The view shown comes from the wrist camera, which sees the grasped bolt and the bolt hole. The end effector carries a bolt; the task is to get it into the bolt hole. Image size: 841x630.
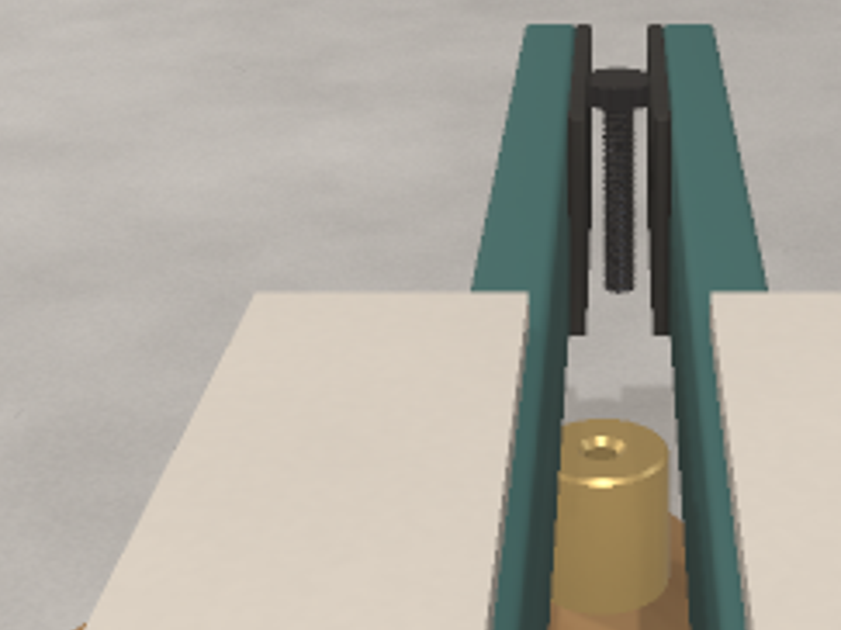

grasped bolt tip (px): (619, 287)
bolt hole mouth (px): (601, 448)
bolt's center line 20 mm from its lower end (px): (619, 79)
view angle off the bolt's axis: 68 degrees
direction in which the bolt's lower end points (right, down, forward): [0.00, 0.97, 0.24]
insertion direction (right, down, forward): [0.01, 0.97, 0.26]
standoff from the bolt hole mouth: 16.1 mm
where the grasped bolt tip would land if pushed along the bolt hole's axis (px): (620, 445)
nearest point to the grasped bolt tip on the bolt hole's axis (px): (600, 289)
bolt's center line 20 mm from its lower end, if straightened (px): (617, 80)
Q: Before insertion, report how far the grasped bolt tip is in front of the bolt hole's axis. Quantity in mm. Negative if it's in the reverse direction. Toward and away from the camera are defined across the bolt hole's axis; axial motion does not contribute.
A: -0.4
